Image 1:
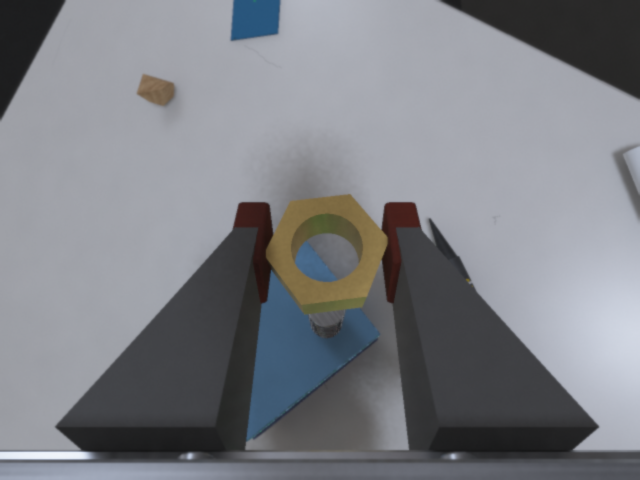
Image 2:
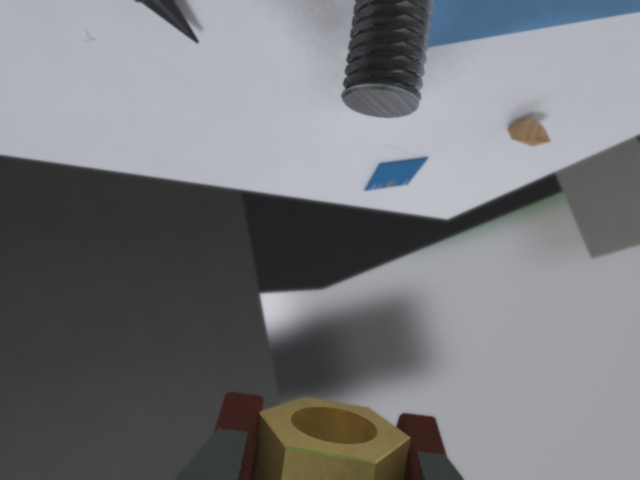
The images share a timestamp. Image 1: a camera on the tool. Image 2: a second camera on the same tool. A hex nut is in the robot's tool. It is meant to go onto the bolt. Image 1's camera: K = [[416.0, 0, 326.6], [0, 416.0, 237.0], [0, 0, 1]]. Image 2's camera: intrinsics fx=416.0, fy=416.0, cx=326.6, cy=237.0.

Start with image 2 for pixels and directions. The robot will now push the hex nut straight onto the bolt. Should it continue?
Yes. It's lined up and straight, so slide it straight on.
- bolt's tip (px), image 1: (326, 307)
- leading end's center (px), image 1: (326, 263)
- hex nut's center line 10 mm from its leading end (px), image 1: (326, 251)
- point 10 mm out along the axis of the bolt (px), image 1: (326, 302)
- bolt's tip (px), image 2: (379, 104)
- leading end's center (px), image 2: (334, 423)
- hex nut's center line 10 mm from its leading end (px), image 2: (326, 476)
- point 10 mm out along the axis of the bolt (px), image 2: (372, 153)
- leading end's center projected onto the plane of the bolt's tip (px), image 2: (378, 104)
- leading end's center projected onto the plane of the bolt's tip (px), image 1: (327, 307)
